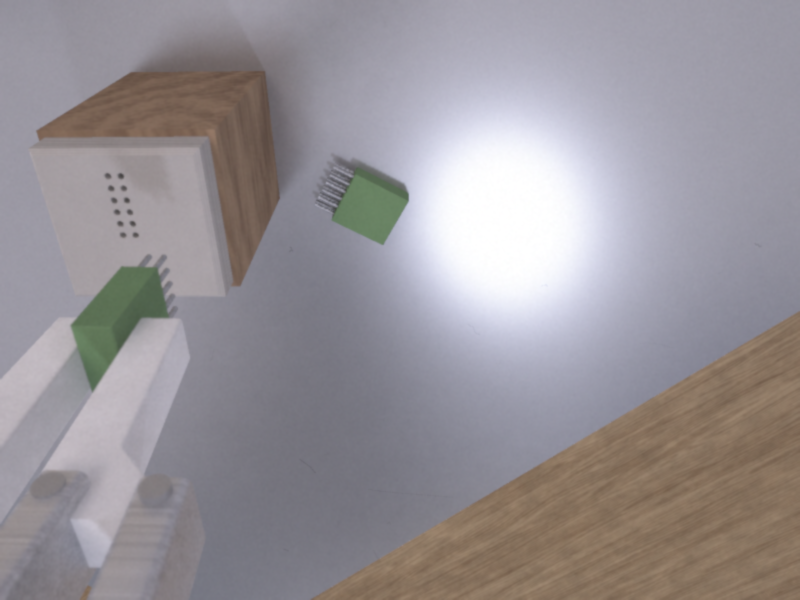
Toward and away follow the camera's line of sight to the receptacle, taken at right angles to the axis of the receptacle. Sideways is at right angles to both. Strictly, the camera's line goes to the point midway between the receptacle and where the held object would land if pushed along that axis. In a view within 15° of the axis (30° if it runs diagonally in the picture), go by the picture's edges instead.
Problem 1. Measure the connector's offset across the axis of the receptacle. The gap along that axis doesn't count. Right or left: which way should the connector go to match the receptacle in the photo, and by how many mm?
Left, 20.2 mm
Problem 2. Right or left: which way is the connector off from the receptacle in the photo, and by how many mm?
Right, 20.2 mm
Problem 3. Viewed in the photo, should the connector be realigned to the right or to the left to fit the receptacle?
Left
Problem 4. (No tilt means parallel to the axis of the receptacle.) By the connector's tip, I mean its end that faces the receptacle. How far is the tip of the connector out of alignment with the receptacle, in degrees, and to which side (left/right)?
2 degrees, right
